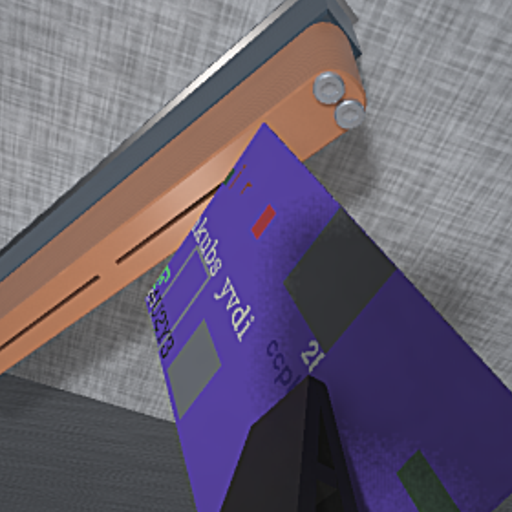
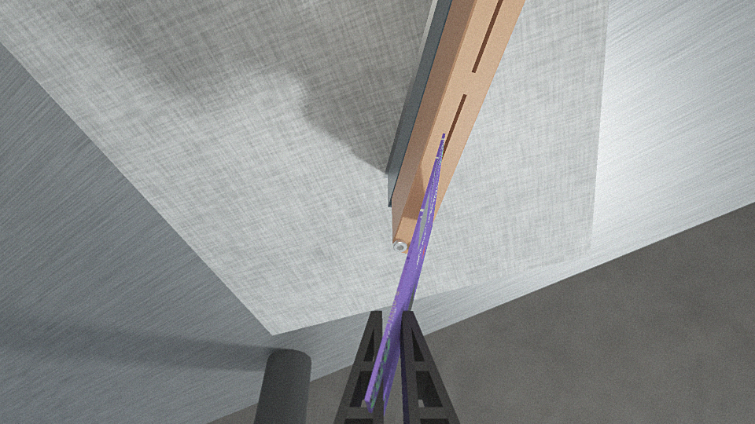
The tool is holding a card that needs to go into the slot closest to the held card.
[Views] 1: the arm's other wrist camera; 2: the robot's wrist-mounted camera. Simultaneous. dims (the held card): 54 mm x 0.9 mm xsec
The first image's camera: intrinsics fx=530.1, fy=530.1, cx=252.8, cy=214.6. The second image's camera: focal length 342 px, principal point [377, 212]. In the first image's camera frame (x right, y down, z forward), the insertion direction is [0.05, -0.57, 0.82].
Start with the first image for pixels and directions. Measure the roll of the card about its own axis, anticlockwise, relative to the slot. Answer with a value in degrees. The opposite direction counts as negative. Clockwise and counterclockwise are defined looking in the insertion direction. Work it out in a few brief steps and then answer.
Across its leading end, its midline runs from [149, 294] to [261, 127]
Matched to the slot, that would run from [130, 286] to [278, 140]
So it's rolled about 13° anticlockwise
Answer: 13
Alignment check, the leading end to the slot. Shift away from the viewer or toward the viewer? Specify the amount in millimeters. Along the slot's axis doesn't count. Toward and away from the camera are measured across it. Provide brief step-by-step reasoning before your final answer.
The first image: leading end at [202, 215], slot at [184, 213]
The second image: leading end at [436, 187], slot at [440, 159]
Let g be the gap along the axis, d the offset away from the first image's camera, and s the offset to the right in the first image
s ≈ 4.5 mm
In the first image it looks -0.7 mm out along the axis: 0.59 g + 0.81 d - 0.02 s = -0.7
In the second image it looks 10.3 mm out along the axis: 0.48 g - 0.88 d + 0.01 s = 10.3
Solving: g = 8.6 mm, d = -7.0 mm
Answer: Away, 7.0 mm
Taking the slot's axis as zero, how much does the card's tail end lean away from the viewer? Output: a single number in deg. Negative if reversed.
-8
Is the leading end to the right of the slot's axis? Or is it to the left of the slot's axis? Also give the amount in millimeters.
Right, 4.5 mm
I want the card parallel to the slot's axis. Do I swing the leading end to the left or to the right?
Right
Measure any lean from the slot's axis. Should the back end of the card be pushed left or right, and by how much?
Left, 20°
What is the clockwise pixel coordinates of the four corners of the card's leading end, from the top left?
[259, 126], [262, 128], [150, 294], [147, 293]
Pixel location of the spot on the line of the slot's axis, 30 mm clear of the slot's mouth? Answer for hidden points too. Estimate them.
[161, 292]
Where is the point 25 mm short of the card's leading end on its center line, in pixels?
[231, 277]
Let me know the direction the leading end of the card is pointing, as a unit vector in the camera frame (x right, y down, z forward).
[-0.32, -0.51, 0.80]
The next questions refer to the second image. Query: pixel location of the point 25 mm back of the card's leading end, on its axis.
[423, 235]
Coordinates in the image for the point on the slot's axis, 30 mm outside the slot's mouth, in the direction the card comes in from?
[452, 200]
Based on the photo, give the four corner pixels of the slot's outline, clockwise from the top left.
[462, 96], [466, 97], [423, 210], [419, 209]
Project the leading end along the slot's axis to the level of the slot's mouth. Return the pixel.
[434, 176]
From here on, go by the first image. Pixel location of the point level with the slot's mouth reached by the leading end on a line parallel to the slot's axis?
[206, 196]
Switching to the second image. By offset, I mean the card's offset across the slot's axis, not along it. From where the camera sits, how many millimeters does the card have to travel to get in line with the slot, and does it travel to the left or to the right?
4.2 mm, to the right
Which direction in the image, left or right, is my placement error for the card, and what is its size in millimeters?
Left, 4.2 mm
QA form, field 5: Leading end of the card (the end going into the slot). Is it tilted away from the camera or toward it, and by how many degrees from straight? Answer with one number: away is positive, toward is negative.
-9°
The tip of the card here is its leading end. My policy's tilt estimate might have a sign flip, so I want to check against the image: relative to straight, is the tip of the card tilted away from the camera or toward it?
The tip is tilted toward the camera.
